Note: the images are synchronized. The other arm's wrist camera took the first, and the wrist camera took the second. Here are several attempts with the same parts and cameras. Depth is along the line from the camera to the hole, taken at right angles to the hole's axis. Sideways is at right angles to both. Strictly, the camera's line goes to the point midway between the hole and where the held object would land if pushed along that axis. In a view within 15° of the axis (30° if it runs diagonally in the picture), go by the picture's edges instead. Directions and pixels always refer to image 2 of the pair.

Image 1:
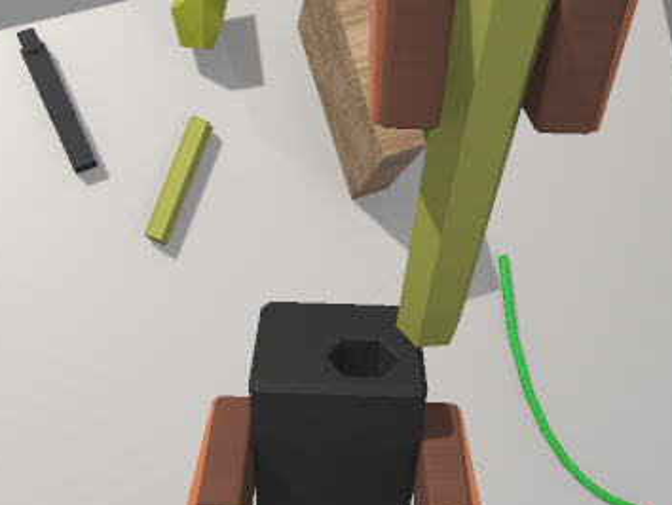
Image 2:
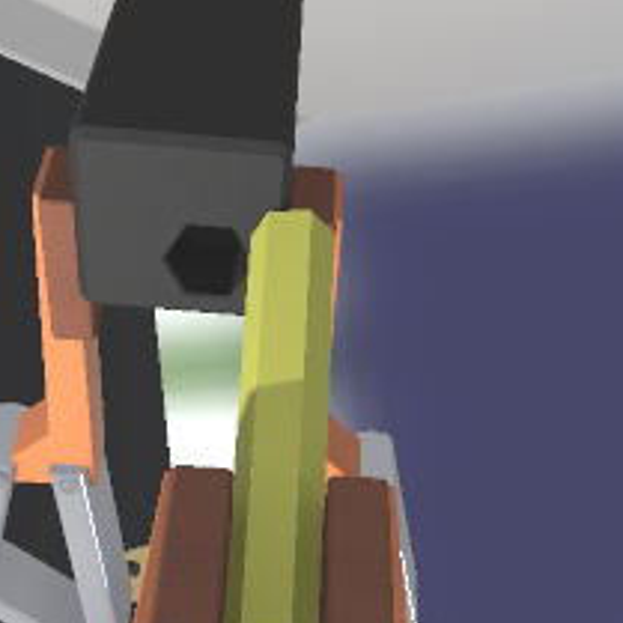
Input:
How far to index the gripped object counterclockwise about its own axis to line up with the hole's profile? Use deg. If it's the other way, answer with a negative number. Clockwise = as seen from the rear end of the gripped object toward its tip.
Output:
-8

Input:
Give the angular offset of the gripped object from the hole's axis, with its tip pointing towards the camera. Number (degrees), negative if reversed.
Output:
19

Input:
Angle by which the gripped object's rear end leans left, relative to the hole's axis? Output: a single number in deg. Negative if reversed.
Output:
-1

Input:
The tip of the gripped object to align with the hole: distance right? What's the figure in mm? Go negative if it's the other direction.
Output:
-12.3
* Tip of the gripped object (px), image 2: (292, 236)
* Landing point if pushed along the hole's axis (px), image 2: (293, 226)

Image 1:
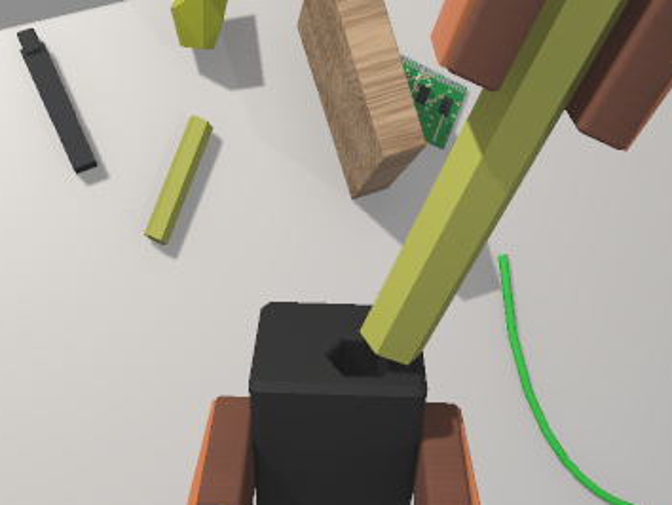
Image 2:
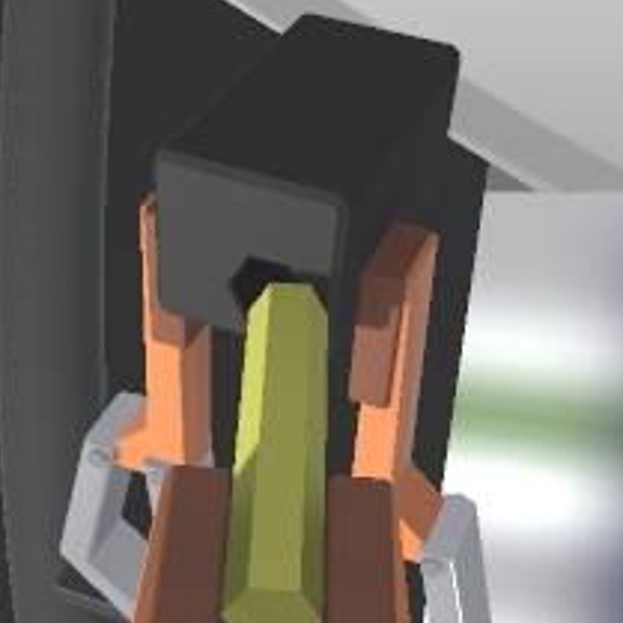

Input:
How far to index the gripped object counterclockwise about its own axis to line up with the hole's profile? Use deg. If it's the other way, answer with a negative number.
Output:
0

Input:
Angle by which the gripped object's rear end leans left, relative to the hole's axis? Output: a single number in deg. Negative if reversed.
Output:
-18

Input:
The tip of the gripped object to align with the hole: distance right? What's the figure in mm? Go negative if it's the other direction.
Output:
-4.4
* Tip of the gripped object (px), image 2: (288, 313)
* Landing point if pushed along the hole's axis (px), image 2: (295, 302)

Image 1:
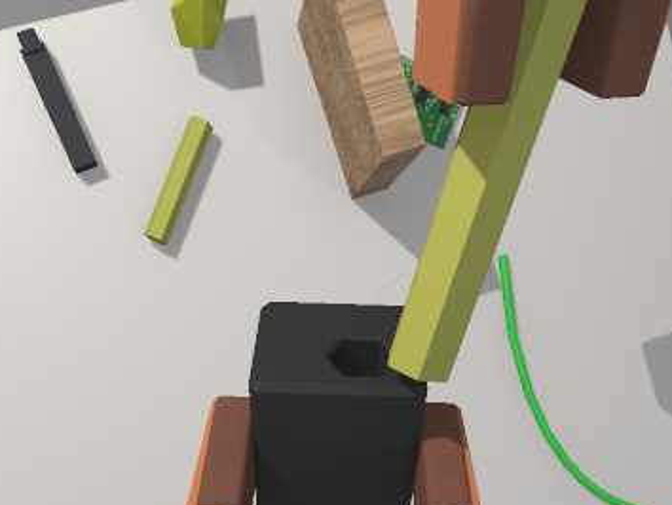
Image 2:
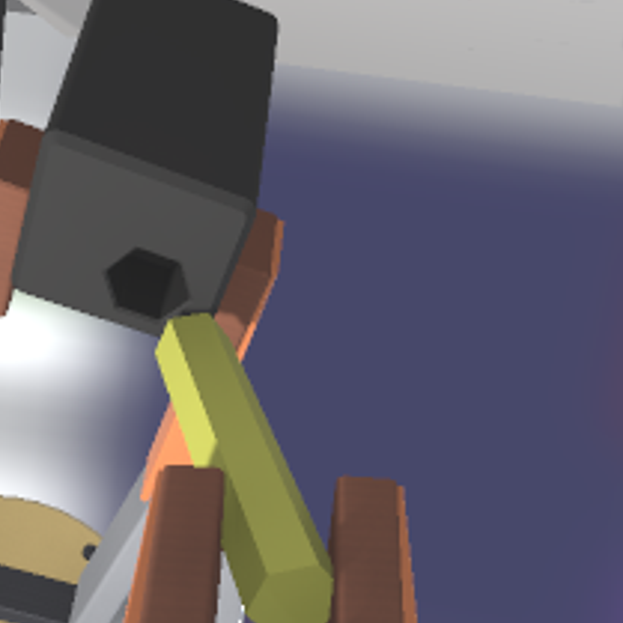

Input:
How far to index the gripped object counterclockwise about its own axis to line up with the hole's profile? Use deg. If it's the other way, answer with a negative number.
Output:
-23

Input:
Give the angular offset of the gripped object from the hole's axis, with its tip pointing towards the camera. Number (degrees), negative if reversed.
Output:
-13

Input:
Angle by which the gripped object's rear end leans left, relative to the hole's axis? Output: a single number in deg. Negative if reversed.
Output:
-15

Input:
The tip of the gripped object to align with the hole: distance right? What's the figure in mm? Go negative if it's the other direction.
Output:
-8.7
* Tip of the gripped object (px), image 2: (192, 345)
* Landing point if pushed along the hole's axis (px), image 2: (194, 336)

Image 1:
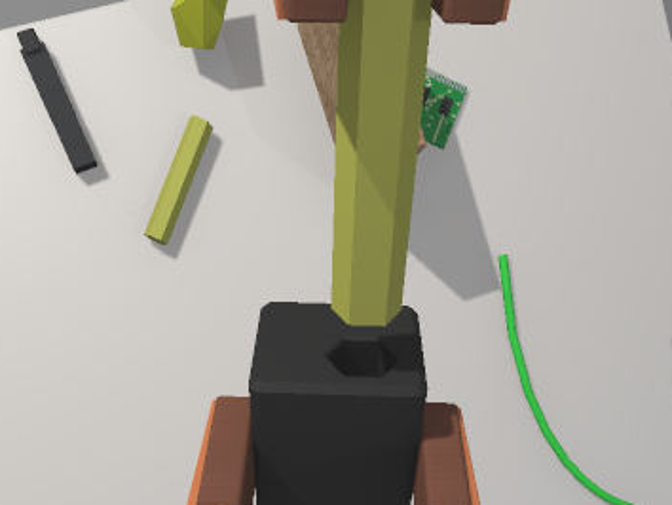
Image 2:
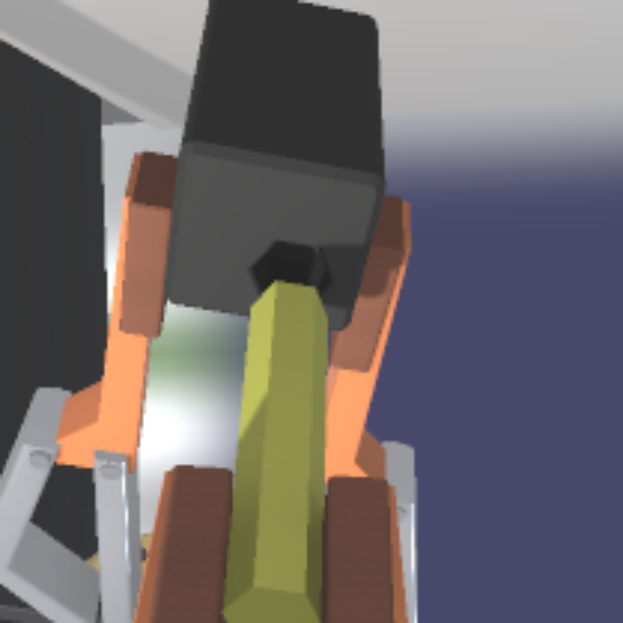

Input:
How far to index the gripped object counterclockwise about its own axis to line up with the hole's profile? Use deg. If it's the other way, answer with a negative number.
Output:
0

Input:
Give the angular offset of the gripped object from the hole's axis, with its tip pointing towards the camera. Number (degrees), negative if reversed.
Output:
0

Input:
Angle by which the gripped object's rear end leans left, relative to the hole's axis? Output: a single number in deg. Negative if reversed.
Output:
0

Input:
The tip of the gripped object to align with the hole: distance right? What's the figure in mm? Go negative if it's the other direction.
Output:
0.0
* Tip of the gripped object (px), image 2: (289, 313)
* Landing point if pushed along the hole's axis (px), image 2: (291, 277)
